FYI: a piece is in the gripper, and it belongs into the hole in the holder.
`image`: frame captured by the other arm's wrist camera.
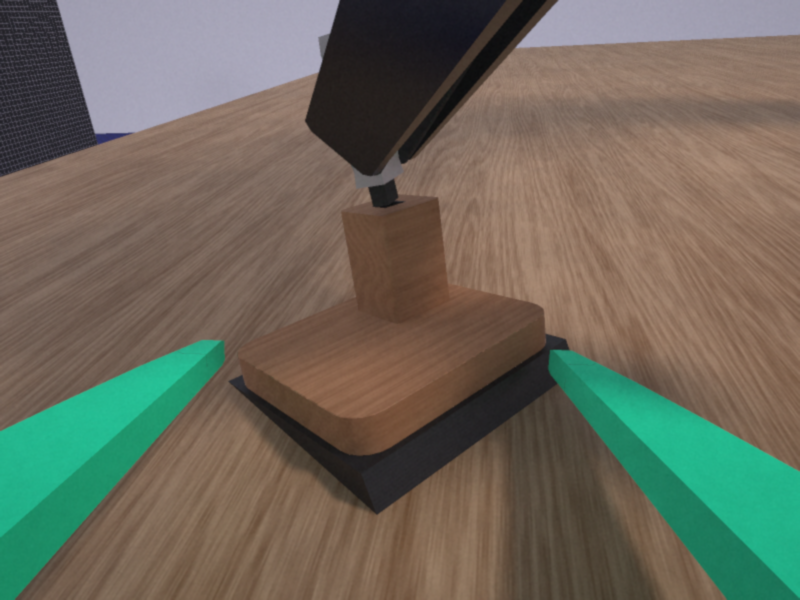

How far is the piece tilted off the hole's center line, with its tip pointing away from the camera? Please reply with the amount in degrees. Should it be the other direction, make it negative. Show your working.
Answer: If it were straight, the piece would be seen about 79° from end-on
It's seen about 79° from end-on
Its tail end leans 79 - 79 = 0°
Answer: 0
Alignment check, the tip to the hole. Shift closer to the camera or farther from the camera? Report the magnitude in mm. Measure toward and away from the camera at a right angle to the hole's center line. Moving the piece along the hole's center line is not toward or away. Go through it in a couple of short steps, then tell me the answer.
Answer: Tip at (386, 202), hole at (389, 204)
Gap along the axis ≈ 2.1 mm
Pushed straight in, it lands at (387, 211)
Its miss has a component of 7.3 px closer to the camera
Scale that way ≈ 0.89 px/mm
Offset = 7.3 / 0.89 = 8.2 mm
Answer: farther, 8.2 mm
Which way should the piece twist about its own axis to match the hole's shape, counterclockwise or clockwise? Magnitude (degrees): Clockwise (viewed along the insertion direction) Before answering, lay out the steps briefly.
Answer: Across its tip, its midline runs from (378, 203) to (393, 201)
Matched to the hole, that would run from (380, 202) to (391, 202)
So it's rolled about 25° counterclockwise
Answer: clockwise, 25°
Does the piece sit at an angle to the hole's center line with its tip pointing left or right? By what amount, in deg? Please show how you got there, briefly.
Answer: Tip at (386, 202)
10 mm back along its center line: (374, 157)
If it were straight, that would be at (379, 156)
The difference has a component of 4.5 px left
At about 4.66 px/mm, that's 4.5 / 4.66 = 1.0 mm
Its tail end leans asin(1.0 / 10) = 6° that way, so its tip points right
Answer: right, 6°
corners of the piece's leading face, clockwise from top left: (373, 207), (383, 200), (398, 197), (388, 205)
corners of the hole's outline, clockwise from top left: (372, 206), (392, 200), (405, 201), (385, 208)
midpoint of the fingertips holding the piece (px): (361, 145)
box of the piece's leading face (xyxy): [373, 197, 398, 207]
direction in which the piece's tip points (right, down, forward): [0.23, 0.90, 0.36]
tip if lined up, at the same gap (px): (387, 195)
